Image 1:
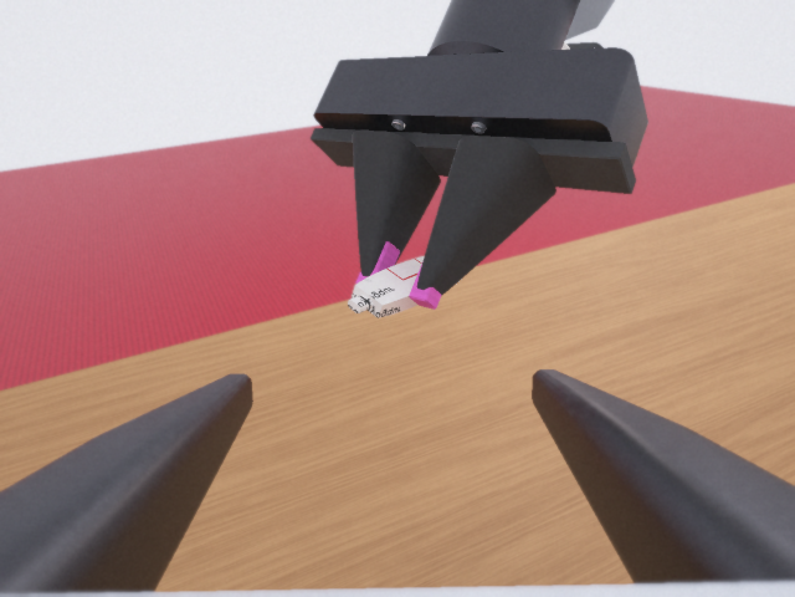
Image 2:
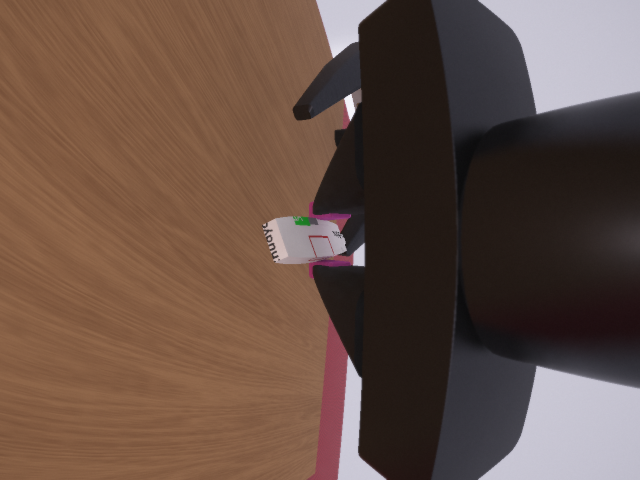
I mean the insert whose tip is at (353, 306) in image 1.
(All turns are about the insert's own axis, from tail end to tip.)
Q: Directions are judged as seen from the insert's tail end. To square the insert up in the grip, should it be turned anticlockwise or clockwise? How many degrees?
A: Clockwise, 22 degrees
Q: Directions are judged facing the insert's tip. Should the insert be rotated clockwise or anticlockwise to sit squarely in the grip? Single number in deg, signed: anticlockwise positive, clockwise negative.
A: 22
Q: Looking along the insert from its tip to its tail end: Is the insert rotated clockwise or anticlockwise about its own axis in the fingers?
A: Clockwise
